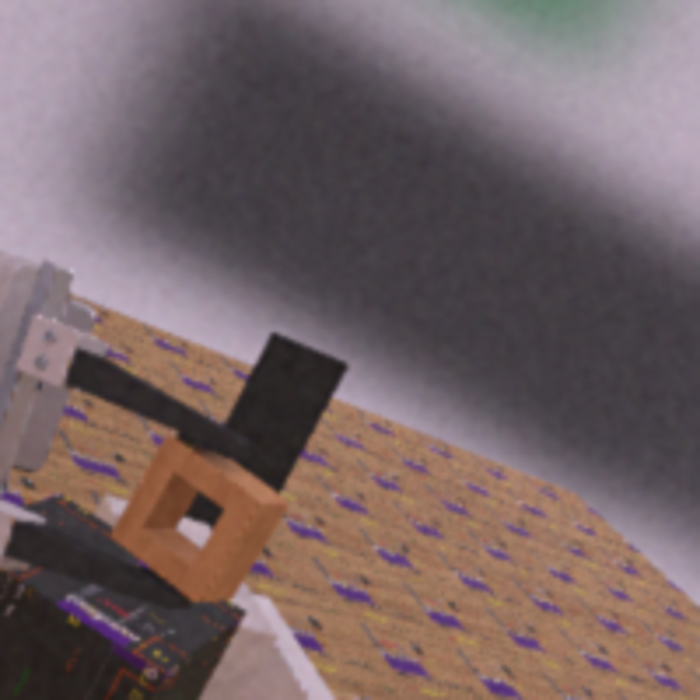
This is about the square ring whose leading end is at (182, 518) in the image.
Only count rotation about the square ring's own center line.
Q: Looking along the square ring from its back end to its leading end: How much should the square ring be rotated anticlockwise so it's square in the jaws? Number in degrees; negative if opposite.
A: -12

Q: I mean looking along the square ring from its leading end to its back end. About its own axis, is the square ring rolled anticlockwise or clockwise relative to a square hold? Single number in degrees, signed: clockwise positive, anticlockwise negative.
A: 12
